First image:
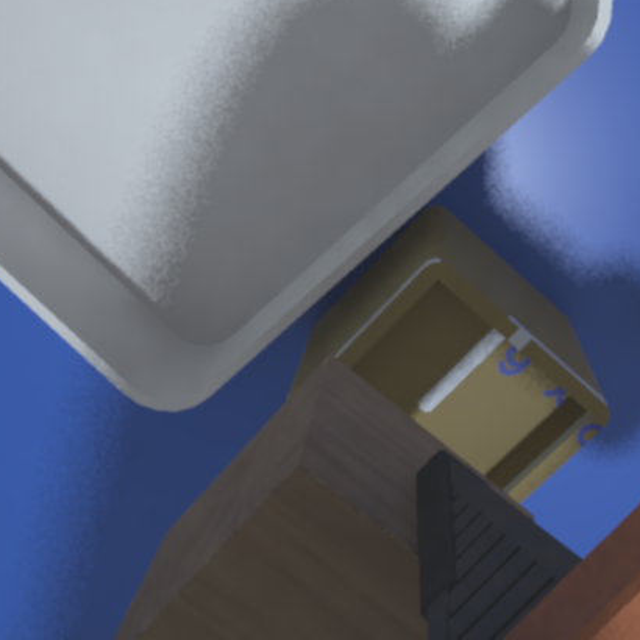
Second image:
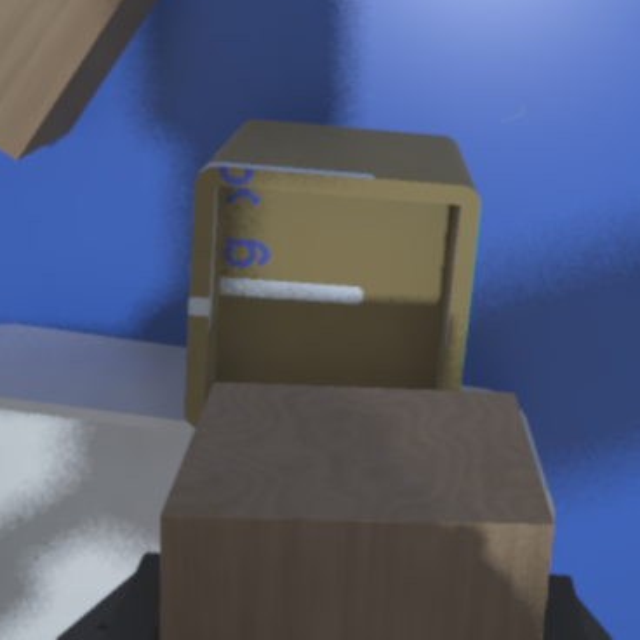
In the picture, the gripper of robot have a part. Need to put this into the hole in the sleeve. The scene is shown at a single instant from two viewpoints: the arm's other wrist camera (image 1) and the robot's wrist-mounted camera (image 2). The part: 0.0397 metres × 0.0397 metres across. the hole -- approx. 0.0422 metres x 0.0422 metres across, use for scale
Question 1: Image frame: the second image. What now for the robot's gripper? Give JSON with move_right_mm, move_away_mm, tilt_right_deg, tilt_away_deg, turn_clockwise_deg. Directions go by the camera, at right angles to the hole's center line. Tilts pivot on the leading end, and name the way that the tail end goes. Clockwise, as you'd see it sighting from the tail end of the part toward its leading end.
{"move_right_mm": -7.3, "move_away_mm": -14.0, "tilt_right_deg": 0, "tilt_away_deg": 0, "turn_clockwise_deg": 2}
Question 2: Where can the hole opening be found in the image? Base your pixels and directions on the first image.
[443, 419]
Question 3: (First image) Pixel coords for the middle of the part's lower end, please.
[348, 523]
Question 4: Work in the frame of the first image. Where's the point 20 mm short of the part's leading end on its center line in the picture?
[332, 625]
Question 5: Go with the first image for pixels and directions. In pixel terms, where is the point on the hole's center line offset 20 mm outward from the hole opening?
[445, 478]
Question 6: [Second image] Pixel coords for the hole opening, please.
[330, 310]
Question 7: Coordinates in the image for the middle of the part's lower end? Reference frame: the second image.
[358, 520]
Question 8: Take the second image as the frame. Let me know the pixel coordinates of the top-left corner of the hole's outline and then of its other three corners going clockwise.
[215, 185], [461, 205], [437, 426], [203, 412]
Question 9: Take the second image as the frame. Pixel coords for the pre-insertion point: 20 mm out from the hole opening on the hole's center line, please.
[322, 362]
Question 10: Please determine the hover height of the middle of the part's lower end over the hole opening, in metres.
0.0382 m
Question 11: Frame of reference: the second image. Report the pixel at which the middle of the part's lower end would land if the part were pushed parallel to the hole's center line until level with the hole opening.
[364, 386]
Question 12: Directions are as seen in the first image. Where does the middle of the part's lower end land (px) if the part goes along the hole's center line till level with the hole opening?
[367, 399]
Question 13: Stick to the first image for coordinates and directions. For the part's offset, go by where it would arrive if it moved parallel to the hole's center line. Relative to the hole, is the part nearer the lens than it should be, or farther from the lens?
Nearer
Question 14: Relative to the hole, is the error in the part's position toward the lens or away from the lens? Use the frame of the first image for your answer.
Toward the lens
